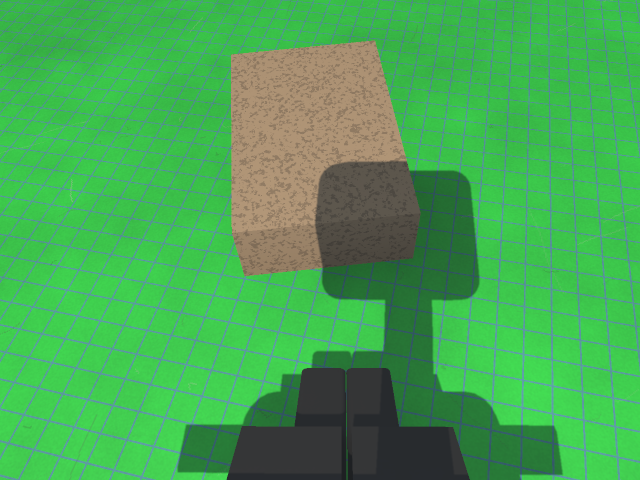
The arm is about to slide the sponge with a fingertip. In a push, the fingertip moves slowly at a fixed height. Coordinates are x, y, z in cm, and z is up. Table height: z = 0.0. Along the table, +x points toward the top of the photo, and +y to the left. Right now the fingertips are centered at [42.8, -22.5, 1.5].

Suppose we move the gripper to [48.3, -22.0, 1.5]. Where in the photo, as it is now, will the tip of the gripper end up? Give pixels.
[324, 224]

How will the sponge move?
It slides along with almost no turn.
